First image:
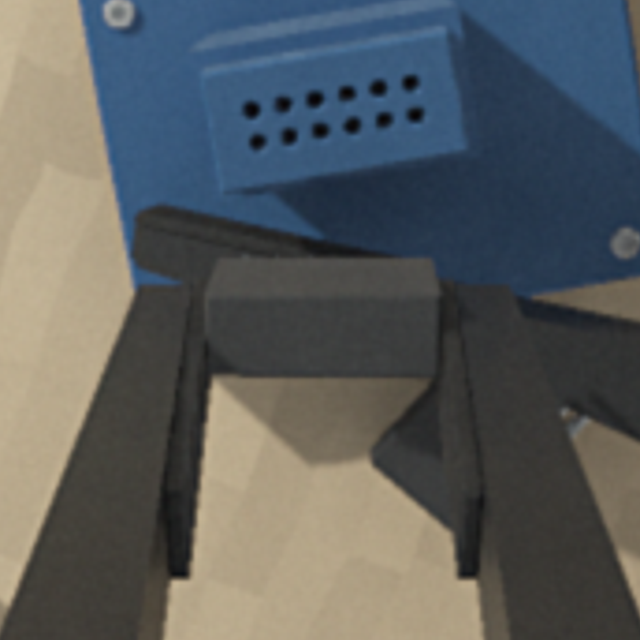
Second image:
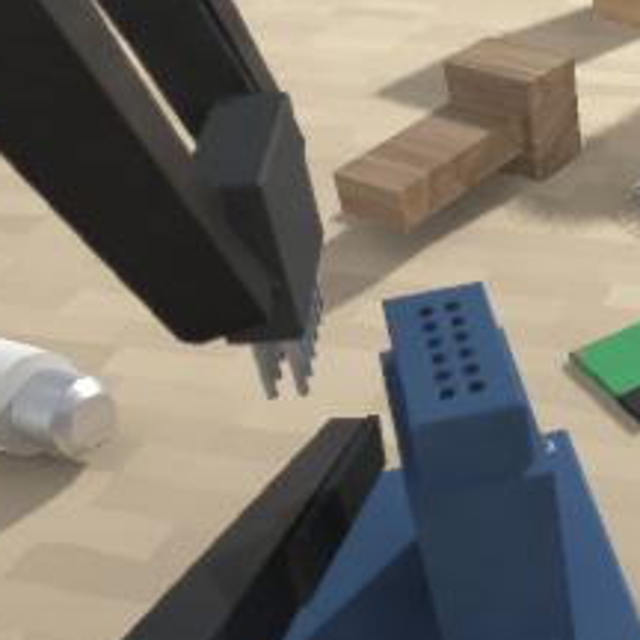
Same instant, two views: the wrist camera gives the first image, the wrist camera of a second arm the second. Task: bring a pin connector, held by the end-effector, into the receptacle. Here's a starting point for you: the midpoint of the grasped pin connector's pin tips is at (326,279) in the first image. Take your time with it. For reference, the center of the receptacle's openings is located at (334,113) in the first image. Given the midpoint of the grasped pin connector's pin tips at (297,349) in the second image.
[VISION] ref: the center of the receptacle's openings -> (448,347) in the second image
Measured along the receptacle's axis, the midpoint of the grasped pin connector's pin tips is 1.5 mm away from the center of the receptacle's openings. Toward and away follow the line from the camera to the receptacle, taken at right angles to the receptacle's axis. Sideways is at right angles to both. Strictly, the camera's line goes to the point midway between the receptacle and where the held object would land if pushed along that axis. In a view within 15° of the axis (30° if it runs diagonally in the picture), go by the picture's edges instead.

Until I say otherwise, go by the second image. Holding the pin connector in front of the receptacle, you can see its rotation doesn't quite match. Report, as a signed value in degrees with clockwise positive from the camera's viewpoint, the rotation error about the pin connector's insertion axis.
+10 degrees
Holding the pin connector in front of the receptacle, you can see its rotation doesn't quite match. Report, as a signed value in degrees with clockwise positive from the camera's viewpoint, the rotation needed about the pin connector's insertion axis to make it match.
-10 degrees
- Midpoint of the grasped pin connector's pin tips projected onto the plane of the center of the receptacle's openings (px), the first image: (326,276)
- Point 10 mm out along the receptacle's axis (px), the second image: (435,280)
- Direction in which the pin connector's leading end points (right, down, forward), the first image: [0.01, -0.15, 0.99]
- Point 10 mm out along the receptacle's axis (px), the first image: (333,123)
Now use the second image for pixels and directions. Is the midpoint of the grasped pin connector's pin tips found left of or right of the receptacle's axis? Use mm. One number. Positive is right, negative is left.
-17.4
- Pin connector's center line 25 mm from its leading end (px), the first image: (323,328)
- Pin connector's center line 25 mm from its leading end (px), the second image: (244,165)
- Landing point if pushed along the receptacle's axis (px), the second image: (300,358)
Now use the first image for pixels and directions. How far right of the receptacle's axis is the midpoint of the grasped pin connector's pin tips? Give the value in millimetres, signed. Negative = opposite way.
-0.8
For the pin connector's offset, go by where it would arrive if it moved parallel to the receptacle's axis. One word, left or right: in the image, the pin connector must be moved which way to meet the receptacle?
right
